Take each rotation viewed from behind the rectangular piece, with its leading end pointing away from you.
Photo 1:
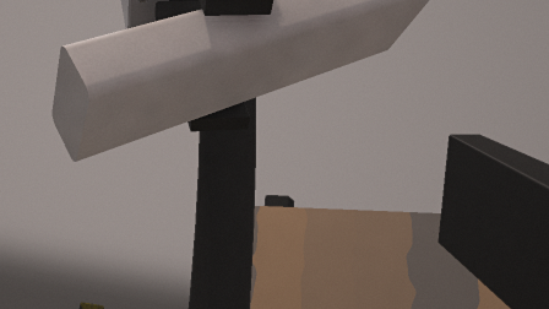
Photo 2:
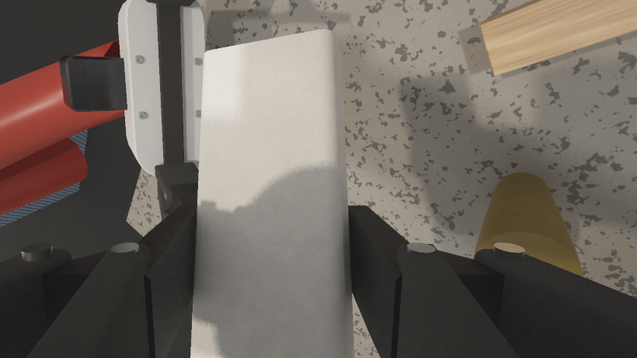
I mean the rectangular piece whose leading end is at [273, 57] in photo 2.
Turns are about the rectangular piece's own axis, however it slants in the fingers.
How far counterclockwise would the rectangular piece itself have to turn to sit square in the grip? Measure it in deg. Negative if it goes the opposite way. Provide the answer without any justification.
-18
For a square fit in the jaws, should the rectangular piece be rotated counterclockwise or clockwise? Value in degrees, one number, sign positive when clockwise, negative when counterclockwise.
18
